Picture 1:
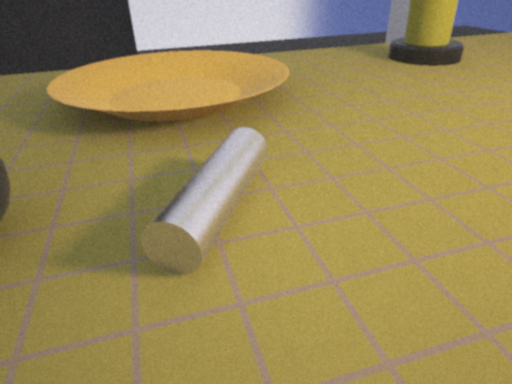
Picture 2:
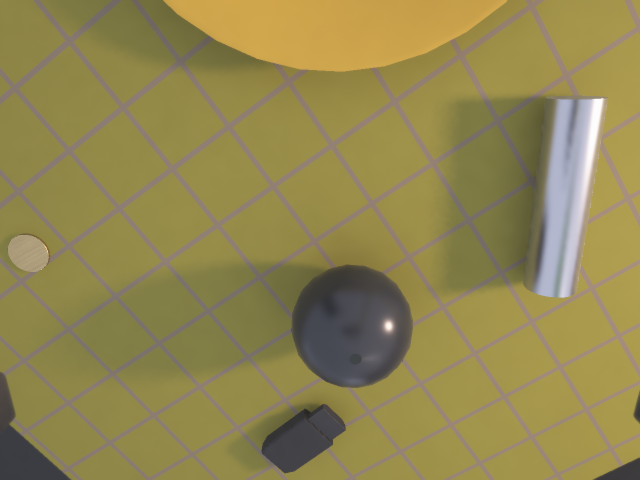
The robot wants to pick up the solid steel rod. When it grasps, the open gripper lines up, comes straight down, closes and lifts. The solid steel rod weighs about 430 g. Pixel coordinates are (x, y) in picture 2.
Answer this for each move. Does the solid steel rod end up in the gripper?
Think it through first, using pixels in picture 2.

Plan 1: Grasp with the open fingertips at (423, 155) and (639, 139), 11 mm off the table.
Way in: clear.
The fingers overlap it by 16 mm from their tips.
Width at the pads: 26 mm
Once gripped, the pads press on it about 5° from head-on.
Weight: about 430 g
Center of mass: (561, 198), 27 mm horizontally from the middle of where it's gripped
The pads can hold that.
Answer: Yes.
